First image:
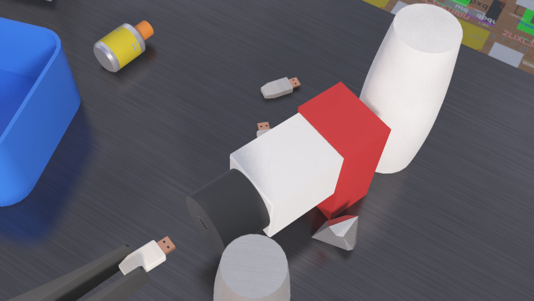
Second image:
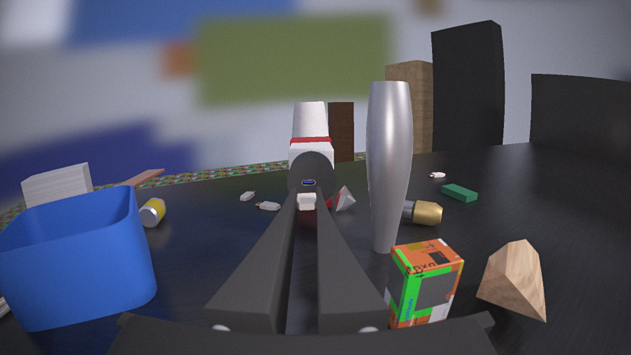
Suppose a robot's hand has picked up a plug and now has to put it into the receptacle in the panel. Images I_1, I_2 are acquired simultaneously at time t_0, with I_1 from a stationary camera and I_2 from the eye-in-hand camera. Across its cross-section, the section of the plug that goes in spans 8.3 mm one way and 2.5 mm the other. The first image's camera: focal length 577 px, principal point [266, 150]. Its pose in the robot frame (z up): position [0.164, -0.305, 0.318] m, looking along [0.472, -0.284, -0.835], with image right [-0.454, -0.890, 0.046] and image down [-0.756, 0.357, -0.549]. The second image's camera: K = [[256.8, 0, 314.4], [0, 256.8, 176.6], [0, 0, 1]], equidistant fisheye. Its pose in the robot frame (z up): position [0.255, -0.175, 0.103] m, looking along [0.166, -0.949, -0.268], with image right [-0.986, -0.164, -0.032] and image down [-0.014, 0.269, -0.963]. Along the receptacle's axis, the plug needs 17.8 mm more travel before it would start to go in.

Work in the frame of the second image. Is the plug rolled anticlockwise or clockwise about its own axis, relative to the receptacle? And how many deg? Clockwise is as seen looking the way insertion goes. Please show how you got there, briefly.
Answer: Across its tip, its midline runs from [300, 194] to [312, 193]
Matched to the receptacle, that would run from [300, 194] to [312, 193]
So it's rolled about 0°
Answer: 0°
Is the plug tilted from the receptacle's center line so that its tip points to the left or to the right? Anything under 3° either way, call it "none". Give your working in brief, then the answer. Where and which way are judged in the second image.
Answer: Tip at [306, 194]
20 mm back along its center line: [306, 202]
If it were straight, that would be at [306, 205]
The difference has a component of 0.7 px to the right
At about 1.75 px/mm, that's 0.7 / 1.75 = 0.4 mm
Its rear end leans asin(0.4 / 20) = 1° that way, so its tip points to the left
Answer: none
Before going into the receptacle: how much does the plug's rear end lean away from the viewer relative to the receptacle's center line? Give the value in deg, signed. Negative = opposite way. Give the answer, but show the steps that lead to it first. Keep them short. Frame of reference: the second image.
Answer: If it were straight, the plug would be seen about 19° from end-on
It's seen about 14° from end-on
Its rear end leans 19 - 14 = 5° toward the viewer, so its tip points away from the viewer
Answer: -5
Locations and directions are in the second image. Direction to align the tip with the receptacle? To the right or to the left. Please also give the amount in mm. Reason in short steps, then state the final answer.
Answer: Tip at [306, 194], receptacle at [308, 182]
Gap along the axis ≈ 17.8 mm
Pushed straight in, it lands at [306, 185]
Its miss has a component of 1.9 px to the left
Scale that way ≈ 1.41 px/mm
Offset = 1.9 / 1.41 = 1.3 mm
Answer: right, 1.3 mm
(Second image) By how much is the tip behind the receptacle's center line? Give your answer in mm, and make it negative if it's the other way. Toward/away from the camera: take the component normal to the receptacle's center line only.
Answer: 2.5
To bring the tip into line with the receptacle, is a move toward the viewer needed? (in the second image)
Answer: yes
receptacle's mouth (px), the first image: [202, 223]
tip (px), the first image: [171, 242]
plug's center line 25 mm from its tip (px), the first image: [128, 269]
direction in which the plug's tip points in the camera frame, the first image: [0.77, -0.46, 0.45]
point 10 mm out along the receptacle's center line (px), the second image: [308, 186]
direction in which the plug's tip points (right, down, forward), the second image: [-0.04, -0.18, 0.98]
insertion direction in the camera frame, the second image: [-0.02, -0.27, 0.96]
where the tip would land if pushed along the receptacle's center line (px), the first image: [201, 223]
